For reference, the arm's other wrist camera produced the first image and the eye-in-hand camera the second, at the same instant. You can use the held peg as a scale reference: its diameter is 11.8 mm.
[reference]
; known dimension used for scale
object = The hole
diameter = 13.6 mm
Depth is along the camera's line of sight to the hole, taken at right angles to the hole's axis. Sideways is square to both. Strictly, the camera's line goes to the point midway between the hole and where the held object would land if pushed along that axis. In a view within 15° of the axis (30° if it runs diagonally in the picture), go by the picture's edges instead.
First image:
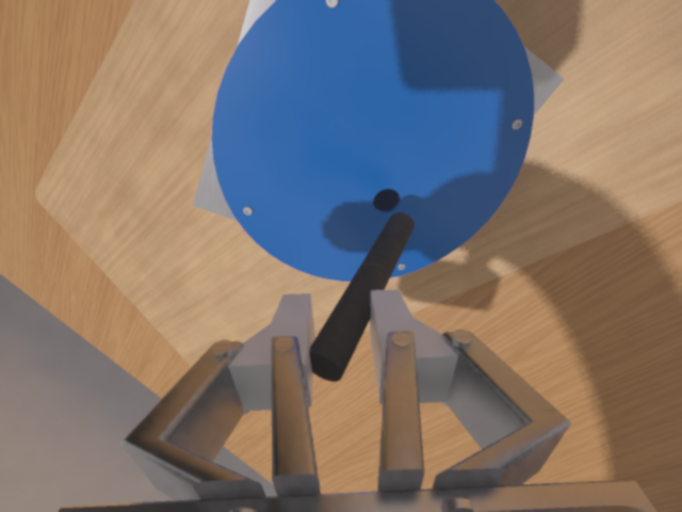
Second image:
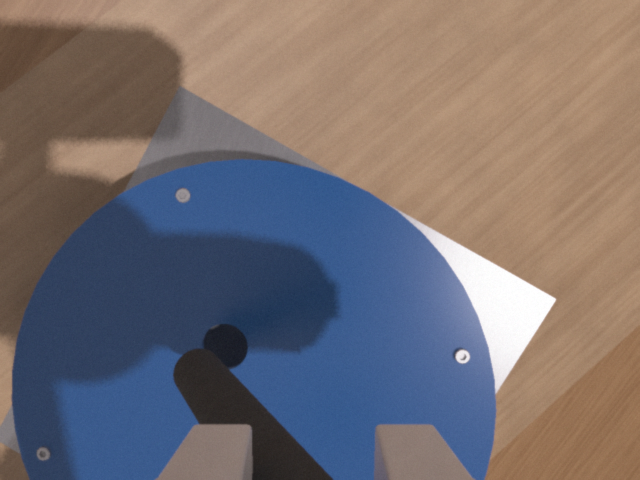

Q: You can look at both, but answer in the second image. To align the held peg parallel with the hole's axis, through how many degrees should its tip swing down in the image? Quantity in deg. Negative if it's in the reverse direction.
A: +1

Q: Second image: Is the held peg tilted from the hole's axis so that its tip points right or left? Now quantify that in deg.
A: 30° left

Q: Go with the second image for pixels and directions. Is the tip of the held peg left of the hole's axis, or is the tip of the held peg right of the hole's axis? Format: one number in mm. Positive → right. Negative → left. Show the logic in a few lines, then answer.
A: Tip at (197, 371), hole at (224, 346)
Gap along the axis ≈ 20.9 mm
Pushed straight in, it lands at (217, 346)
Its miss has a component of 7.3 px left
Scale that way ≈ 3.4 px/mm
Offset = 7.3 / 3.4 = 2.1 mm
Final answer: -2.1
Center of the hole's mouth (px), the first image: (386, 201)
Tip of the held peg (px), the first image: (401, 224)
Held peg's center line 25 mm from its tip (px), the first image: (383, 256)
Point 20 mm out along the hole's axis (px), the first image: (396, 223)
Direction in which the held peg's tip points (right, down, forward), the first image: [0.41, -0.58, 0.71]
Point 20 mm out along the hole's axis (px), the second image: (206, 370)
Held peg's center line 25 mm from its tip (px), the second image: (227, 411)
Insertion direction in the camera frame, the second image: [0.07, -0.07, 1.00]
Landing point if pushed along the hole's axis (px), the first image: (390, 200)
